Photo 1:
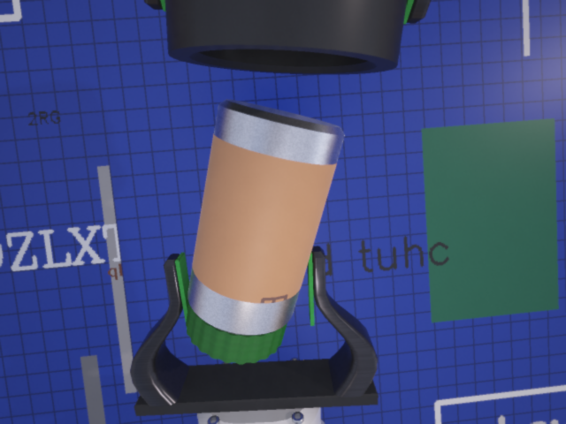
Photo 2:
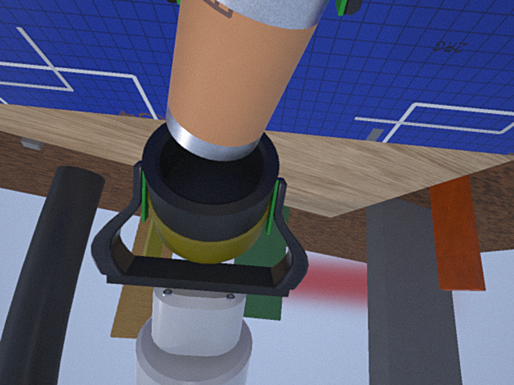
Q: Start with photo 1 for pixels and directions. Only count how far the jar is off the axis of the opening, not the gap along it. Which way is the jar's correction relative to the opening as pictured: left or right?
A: Left

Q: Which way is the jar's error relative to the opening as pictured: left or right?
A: Right

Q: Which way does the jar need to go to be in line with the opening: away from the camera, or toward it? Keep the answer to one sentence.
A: It needs to go toward the camera.

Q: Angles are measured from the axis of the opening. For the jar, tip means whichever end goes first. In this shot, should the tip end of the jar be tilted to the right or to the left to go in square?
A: It should be tilted to the left.

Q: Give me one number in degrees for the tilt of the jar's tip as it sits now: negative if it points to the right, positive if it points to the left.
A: -10.6°

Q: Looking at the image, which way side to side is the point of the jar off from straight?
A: Right
